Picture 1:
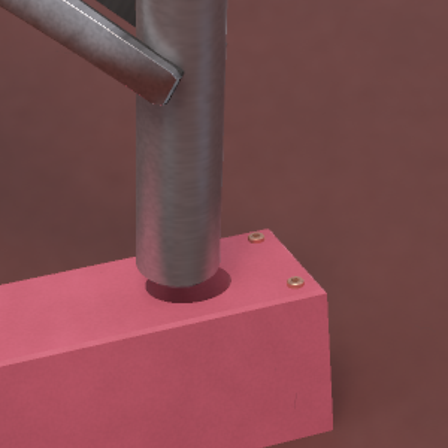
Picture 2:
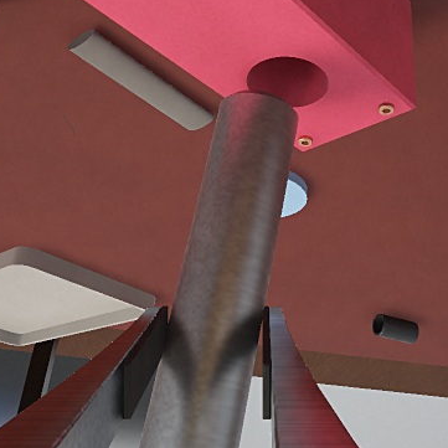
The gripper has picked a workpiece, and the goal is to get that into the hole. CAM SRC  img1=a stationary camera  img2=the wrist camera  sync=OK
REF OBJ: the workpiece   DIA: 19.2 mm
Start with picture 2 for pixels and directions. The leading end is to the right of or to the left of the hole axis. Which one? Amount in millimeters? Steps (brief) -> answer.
Leading end at [260, 105], hole at [287, 83]
Gap along the axis ≈ 6.8 mm
Pushed straight in, it lands at [262, 83]
Its miss has a component of 24.5 px to the left
Scale that way ≈ 4.09 px/mm
Offset = 24.5 / 4.09 = 6.0 mm
Answer: 6.0 mm left

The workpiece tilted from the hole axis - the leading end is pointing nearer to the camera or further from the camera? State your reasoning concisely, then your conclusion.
If it were straight, the workpiece would be seen about 54° from end-on
It's seen about 63° from end-on
Its back end leans 63 - 54 = 9° further from the camera, so its leading end points nearer to the camera
Answer: nearer

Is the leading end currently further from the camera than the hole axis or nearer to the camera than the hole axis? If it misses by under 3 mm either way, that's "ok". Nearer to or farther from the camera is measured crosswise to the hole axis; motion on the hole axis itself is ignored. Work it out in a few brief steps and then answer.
Picture 2: leading end at [260, 105], hole at [287, 83]
Picture 1: leading end at [177, 268], hole at [188, 282]
Let g be the gap along the axis, d the offset away from picture 2's camera, and s the offset to the right in picture 2
s ≈ -6.0 mm
In picture 2 it looks 5.7 mm out along the axis: 0.79 g + 0.61 d + 0.01 s = 5.7
In picture 1 it looks 3.4 mm out along the axis: 0.89 g - 0.21 d + 0.41 s = 3.4
Solving: g = 6.7 mm, d = 0.7 mm
Answer: ok

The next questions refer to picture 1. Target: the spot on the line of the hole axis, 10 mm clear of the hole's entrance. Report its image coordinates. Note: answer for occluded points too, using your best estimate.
[185, 244]

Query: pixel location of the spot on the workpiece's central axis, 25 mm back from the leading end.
[179, 176]

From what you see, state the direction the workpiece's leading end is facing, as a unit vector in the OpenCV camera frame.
[-0.02, 0.86, 0.51]

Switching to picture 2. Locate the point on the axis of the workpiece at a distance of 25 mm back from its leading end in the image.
[240, 203]

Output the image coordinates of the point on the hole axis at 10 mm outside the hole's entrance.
[285, 117]

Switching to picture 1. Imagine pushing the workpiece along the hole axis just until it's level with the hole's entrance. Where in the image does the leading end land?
[179, 294]
